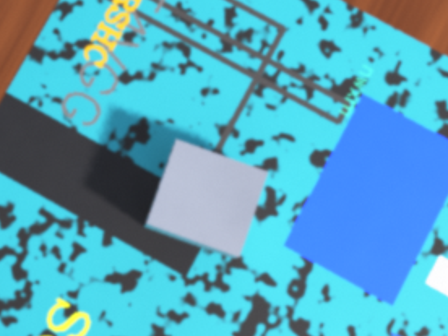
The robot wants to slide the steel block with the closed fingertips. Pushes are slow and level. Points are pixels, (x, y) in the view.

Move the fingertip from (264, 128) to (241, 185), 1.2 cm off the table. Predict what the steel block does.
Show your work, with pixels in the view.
In the view, it goes mostly down.
The center of mass is at (204, 200).
The push's line passes right of the center of mass.
Pushing down, right of the center of mass, turns it clockwise.
Answer: It slides, and turns clockwise by about 25° (seen from above).
